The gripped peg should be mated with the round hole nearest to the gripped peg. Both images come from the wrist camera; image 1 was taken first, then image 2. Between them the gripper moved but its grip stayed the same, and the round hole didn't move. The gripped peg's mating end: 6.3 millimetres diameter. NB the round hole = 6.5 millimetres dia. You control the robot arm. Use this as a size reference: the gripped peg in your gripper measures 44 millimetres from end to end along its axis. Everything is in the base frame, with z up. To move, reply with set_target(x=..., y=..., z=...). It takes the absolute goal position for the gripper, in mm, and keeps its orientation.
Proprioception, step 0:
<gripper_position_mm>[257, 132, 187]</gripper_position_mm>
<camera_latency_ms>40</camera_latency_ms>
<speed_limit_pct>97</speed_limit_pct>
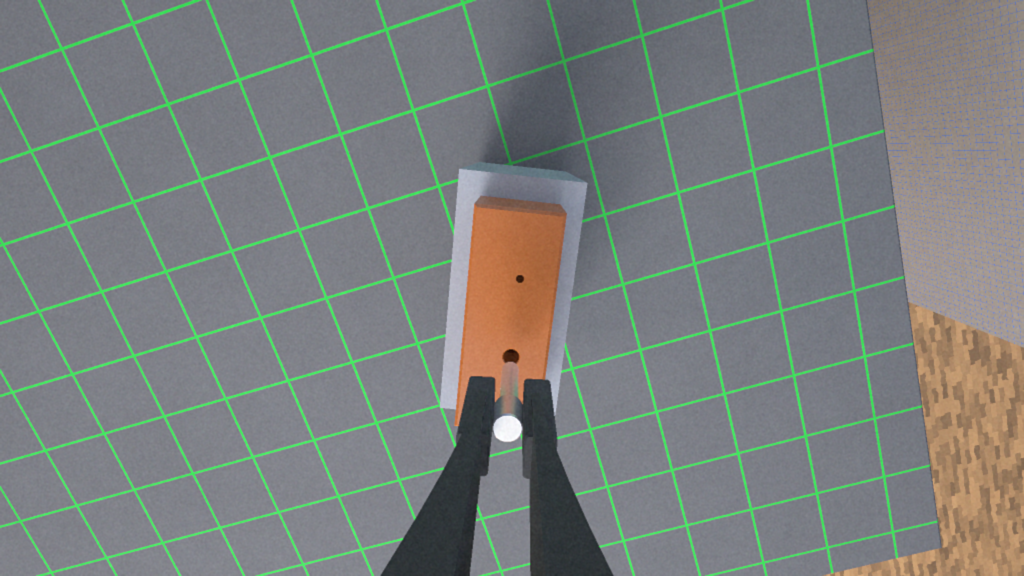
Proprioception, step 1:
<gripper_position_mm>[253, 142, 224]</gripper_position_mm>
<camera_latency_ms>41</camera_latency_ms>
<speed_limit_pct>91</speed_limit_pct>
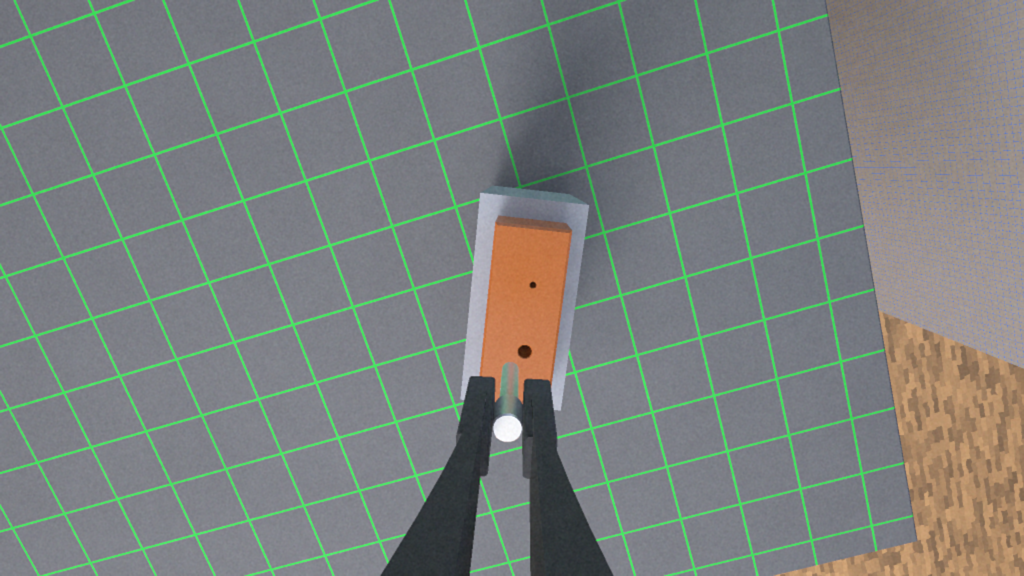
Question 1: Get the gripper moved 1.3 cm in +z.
set_target(x=253, y=142, z=237)
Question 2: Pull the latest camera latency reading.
41 ms
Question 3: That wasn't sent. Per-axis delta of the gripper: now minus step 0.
[-4, 10, 37]
